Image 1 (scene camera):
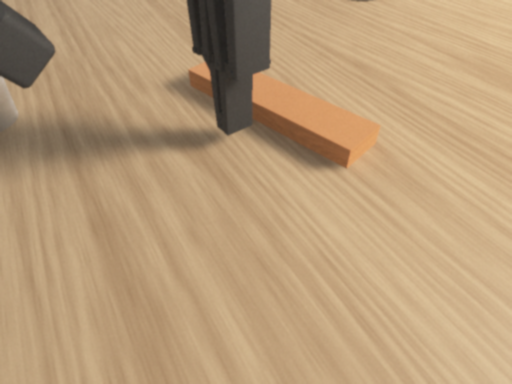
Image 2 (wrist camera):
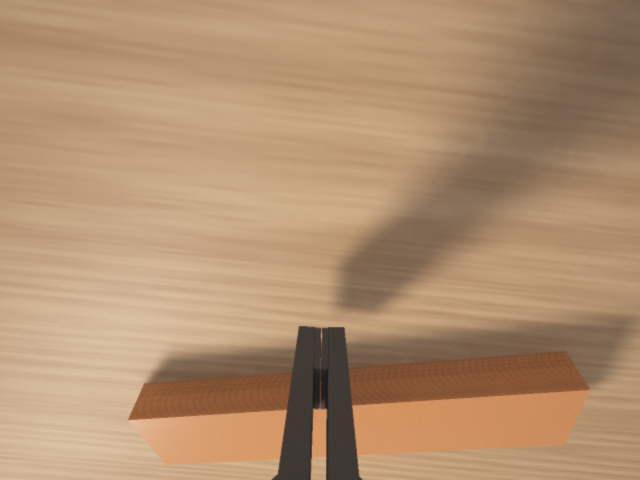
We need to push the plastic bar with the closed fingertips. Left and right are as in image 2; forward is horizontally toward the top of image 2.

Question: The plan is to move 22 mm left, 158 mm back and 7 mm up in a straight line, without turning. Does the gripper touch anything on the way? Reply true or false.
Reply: true
